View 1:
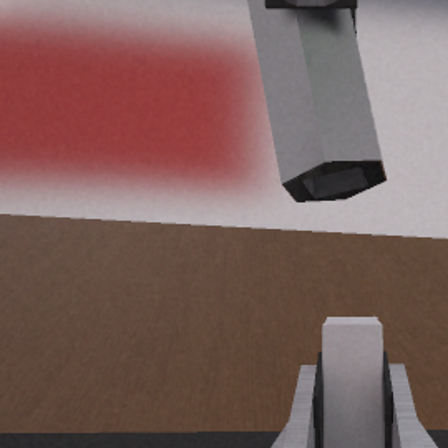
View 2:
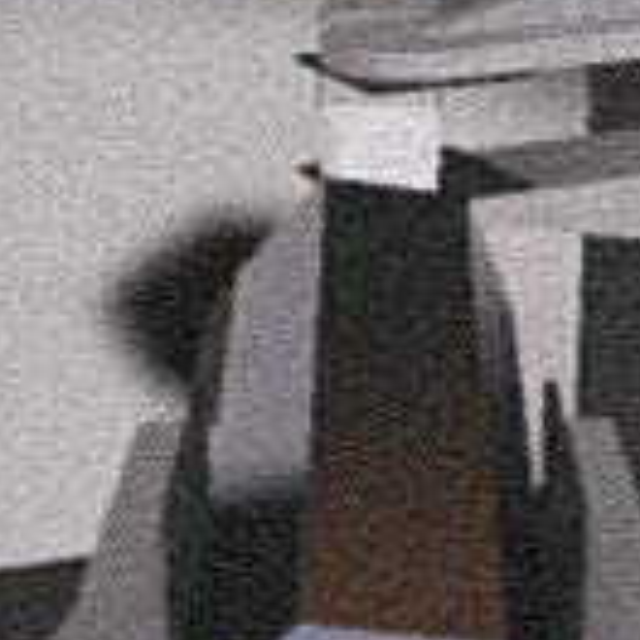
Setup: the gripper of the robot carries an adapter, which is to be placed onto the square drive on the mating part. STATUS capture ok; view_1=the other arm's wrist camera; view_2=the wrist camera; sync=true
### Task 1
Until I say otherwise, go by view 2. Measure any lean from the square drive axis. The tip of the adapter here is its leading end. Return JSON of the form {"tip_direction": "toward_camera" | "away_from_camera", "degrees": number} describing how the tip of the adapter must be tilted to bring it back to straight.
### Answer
{"tip_direction": "away_from_camera", "degrees": 10}
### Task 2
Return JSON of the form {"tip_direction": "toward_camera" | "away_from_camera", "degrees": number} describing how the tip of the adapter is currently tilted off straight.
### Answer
{"tip_direction": "toward_camera", "degrees": 10}
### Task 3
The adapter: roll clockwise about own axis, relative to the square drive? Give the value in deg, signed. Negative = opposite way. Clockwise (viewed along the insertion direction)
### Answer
9
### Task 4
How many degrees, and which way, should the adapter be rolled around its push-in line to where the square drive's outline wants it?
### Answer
9° counterclockwise.
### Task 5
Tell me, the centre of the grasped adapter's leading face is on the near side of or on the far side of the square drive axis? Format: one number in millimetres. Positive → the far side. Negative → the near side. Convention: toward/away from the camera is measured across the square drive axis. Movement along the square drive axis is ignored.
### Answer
2
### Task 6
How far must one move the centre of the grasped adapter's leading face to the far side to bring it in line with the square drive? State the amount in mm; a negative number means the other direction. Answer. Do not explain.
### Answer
-2
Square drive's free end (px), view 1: (352, 320)
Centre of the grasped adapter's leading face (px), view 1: (336, 183)
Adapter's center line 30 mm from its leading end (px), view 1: (304, 25)
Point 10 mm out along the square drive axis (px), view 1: (351, 260)
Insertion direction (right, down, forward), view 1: [0.02, 0.98, -0.17]
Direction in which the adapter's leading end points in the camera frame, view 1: [0.20, 0.97, -0.17]
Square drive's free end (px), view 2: (379, 167)
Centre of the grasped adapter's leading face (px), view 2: (377, 289)
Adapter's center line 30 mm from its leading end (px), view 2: (376, 556)
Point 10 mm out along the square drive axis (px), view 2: (380, 202)
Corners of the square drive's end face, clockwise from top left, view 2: (331, 120), (428, 121), (427, 213), (331, 213)
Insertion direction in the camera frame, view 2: [-0.04, -0.29, 0.96]
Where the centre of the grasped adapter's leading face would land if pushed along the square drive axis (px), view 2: (377, 195)
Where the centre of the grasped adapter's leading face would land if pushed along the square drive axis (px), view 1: (337, 320)
